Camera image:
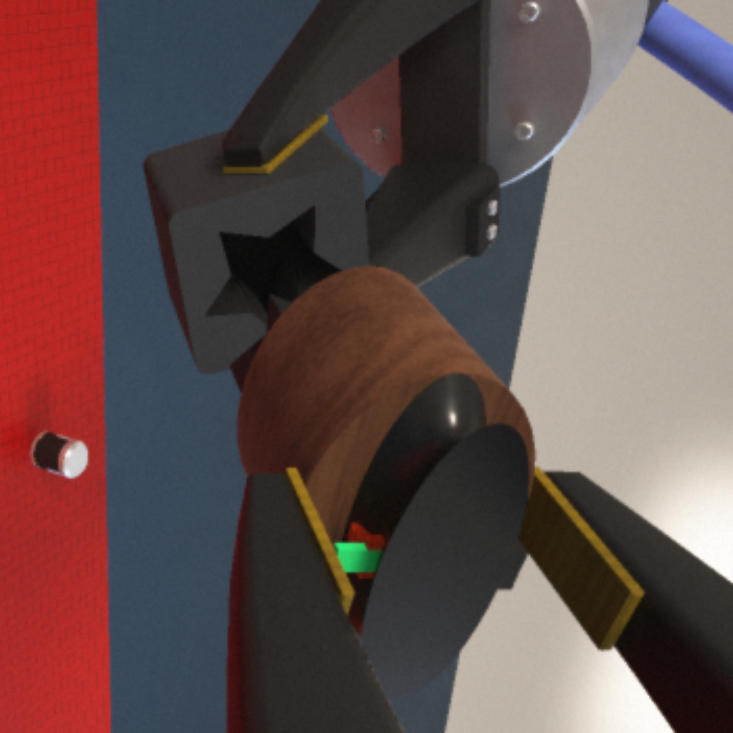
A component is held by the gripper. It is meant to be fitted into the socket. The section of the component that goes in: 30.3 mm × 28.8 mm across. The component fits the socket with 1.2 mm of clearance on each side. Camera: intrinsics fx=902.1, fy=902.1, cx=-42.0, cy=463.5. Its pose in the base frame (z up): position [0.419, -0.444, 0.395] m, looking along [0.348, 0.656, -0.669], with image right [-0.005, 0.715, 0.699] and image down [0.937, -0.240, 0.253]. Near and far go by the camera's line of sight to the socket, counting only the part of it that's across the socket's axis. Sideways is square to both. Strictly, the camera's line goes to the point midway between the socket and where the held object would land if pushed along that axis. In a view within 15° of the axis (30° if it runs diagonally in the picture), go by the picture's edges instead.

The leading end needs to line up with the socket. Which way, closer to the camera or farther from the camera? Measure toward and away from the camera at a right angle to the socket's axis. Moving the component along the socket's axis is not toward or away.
closer

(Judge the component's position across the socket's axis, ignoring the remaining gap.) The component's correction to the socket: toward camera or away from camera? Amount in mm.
Toward camera, 6 mm.

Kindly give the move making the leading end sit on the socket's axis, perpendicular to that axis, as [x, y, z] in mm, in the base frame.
[-6.5, -2.6, 0.0]

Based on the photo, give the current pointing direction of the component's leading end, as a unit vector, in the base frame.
[-0.27, 0.69, -0.67]

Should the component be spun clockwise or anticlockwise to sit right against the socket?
anticlockwise

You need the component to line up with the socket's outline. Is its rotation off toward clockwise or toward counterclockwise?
It's off toward clockwise.

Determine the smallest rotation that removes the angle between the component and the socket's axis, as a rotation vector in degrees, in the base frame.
[0, 0, 0]
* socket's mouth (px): [274, 276]
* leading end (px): [300, 343]
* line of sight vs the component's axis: 33.6°
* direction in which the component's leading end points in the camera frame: [0.03, -0.59, 0.81]
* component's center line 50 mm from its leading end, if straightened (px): [378, 477]
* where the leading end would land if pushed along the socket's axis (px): [275, 302]
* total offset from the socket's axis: 7 mm
